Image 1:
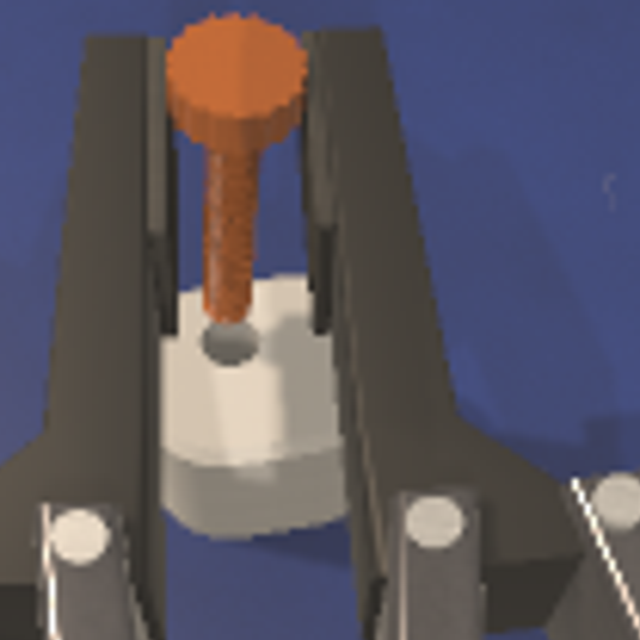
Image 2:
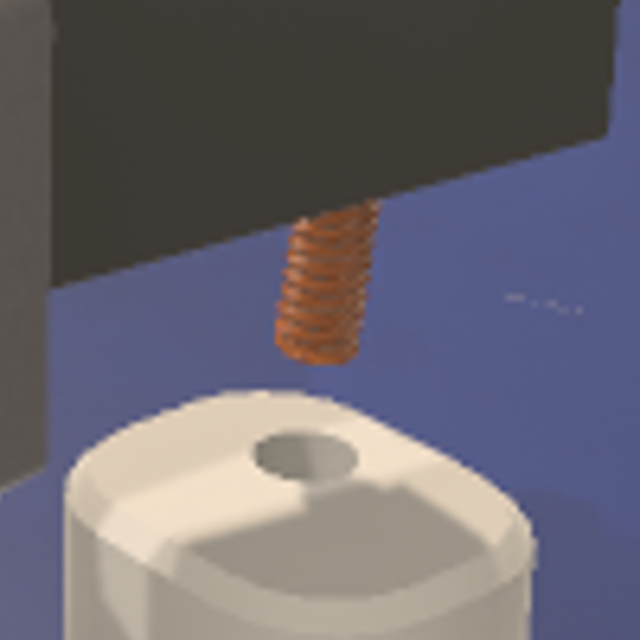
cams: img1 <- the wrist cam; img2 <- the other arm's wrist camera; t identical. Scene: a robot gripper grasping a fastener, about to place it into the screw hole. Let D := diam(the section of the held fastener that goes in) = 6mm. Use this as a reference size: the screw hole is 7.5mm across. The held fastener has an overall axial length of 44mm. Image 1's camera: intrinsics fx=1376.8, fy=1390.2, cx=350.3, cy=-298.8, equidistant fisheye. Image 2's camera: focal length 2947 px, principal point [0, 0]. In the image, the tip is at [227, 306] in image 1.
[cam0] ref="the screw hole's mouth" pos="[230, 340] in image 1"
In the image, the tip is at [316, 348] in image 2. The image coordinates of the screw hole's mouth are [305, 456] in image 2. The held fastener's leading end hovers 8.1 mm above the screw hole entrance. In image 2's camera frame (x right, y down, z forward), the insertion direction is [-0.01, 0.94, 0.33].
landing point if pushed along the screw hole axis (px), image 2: [311, 453]
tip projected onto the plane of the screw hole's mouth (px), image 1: [229, 337]
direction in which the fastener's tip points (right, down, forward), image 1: [-0.09, 0.85, 0.52]
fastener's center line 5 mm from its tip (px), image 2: [325, 282]
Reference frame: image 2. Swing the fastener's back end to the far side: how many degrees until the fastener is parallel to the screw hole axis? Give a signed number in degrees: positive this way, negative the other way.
0
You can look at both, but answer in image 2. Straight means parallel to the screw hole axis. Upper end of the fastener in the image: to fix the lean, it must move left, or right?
left
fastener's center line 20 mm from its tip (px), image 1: [230, 208]
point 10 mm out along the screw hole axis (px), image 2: [311, 326]
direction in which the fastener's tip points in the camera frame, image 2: [-0.10, 0.94, 0.34]
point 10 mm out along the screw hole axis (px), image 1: [227, 302]
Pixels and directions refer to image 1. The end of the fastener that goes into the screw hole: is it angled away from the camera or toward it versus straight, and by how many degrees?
Toward the camera, 4°
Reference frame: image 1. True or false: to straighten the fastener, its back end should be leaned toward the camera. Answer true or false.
true
